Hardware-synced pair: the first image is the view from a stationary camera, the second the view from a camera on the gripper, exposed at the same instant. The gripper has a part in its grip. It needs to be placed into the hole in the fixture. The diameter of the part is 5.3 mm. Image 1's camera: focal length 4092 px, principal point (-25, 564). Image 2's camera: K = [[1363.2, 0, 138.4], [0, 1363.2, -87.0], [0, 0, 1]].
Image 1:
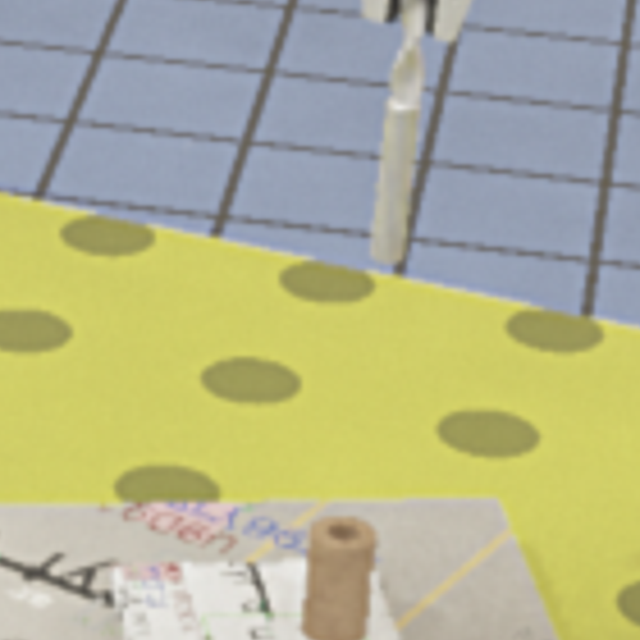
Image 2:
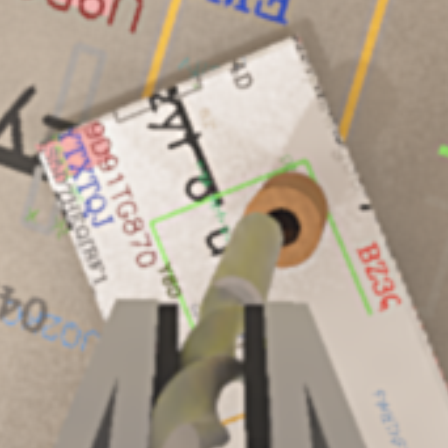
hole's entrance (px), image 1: (343, 532)
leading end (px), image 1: (386, 257)
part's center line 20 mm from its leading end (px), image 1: (399, 146)
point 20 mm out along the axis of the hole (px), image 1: (353, 425)
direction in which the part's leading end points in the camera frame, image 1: [-0.04, 0.83, 0.56]
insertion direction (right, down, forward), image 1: [-0.04, 0.86, 0.51]
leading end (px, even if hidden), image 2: (257, 236)
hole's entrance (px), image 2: (281, 227)
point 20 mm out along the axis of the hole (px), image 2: (267, 251)
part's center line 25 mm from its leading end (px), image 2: (235, 298)
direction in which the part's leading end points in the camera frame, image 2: [0.16, 0.02, 0.99]
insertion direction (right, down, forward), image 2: [0.19, 0.07, 0.98]
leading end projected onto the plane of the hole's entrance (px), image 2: (292, 182)
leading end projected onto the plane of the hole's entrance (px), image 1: (360, 516)
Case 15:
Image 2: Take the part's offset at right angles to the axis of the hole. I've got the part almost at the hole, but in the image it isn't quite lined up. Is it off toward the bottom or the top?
top
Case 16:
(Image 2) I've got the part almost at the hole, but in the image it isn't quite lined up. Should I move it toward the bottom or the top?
bottom
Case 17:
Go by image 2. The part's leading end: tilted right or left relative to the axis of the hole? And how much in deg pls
1.4° left
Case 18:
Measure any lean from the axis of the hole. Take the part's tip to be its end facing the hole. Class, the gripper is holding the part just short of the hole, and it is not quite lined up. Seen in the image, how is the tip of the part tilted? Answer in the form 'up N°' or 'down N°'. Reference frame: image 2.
up 3.2°
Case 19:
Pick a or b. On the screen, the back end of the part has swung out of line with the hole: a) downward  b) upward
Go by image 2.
a
